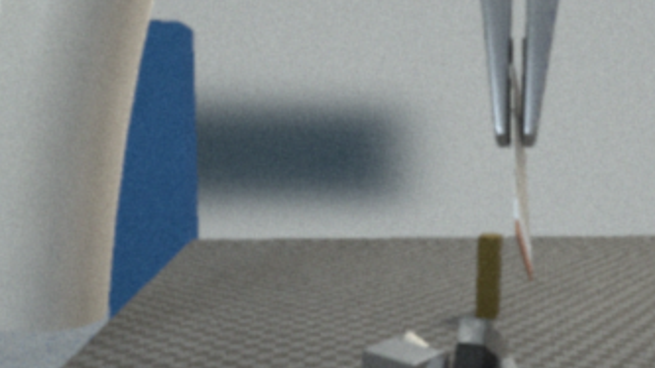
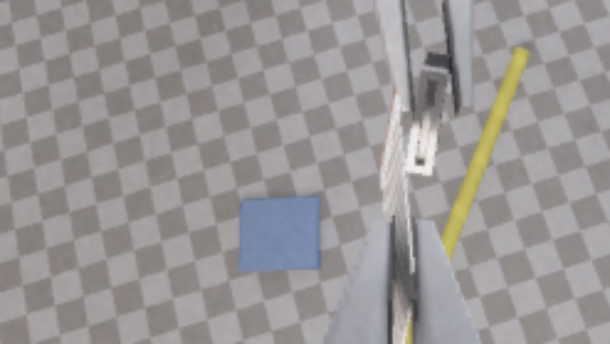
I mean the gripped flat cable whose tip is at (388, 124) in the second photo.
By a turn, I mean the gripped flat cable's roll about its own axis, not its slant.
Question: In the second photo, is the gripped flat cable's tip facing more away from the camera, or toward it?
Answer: Away

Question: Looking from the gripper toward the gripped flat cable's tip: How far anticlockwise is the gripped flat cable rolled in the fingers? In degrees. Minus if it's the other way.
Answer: -9

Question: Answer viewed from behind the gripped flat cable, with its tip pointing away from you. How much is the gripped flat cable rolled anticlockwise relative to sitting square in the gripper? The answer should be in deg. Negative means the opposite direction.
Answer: -9

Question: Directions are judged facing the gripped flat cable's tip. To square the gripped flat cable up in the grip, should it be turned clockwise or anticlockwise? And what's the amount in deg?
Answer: 9° clockwise

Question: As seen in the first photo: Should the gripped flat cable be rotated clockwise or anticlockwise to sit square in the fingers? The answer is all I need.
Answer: Clockwise
